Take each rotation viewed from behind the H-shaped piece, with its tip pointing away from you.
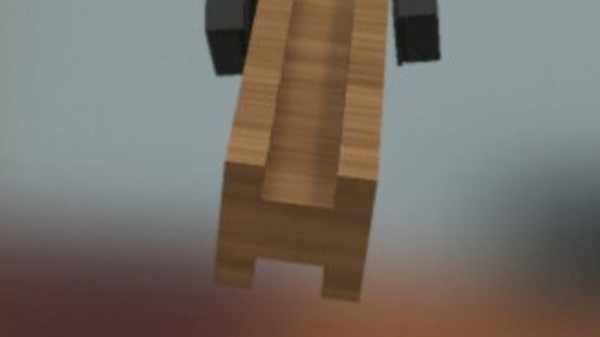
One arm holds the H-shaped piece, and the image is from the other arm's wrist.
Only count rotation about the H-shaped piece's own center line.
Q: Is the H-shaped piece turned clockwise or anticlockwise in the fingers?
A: anticlockwise
